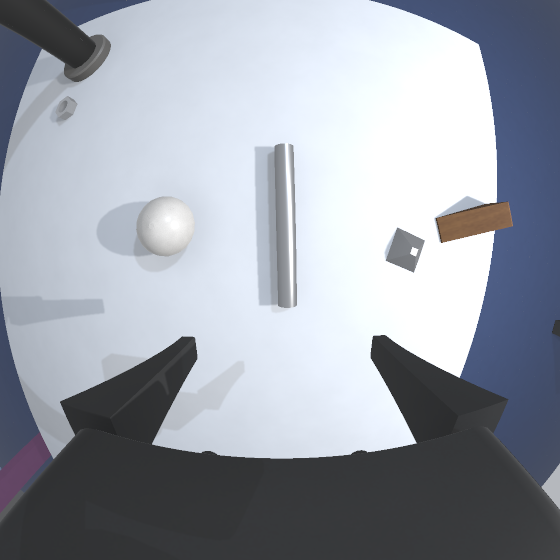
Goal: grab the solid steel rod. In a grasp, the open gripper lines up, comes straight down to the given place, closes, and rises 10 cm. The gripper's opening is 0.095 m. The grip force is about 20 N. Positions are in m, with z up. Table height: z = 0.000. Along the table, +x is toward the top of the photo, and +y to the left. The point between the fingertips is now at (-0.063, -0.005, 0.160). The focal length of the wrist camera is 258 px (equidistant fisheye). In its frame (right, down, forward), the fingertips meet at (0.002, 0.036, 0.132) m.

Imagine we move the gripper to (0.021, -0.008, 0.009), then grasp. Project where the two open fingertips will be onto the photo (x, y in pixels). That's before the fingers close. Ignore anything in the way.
(241, 211) and (331, 210)

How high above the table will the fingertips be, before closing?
0.009 m

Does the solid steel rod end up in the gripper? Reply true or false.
true
